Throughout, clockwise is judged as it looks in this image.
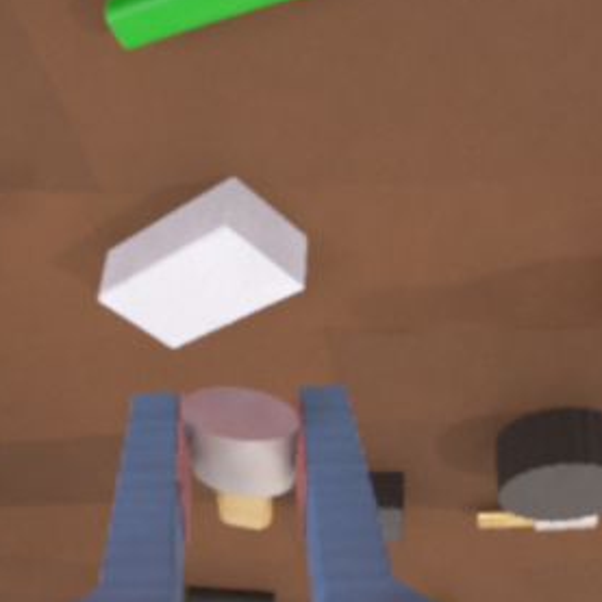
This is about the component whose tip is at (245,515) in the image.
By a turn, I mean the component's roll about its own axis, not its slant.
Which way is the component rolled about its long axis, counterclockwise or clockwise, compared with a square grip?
clockwise
